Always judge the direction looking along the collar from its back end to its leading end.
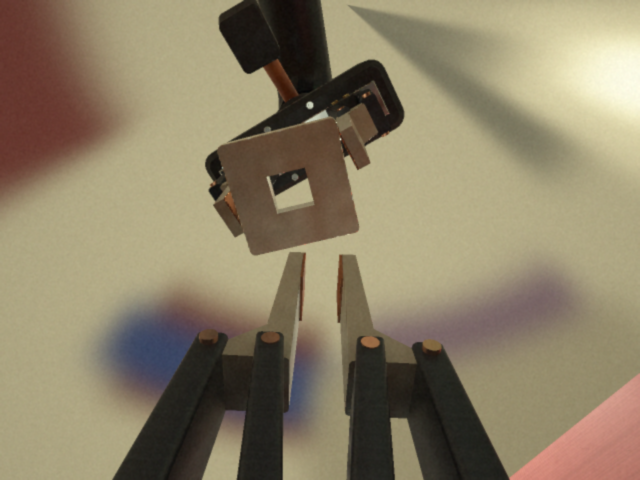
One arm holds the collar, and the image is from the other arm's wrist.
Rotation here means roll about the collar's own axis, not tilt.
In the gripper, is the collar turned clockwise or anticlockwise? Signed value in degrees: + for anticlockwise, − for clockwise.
16
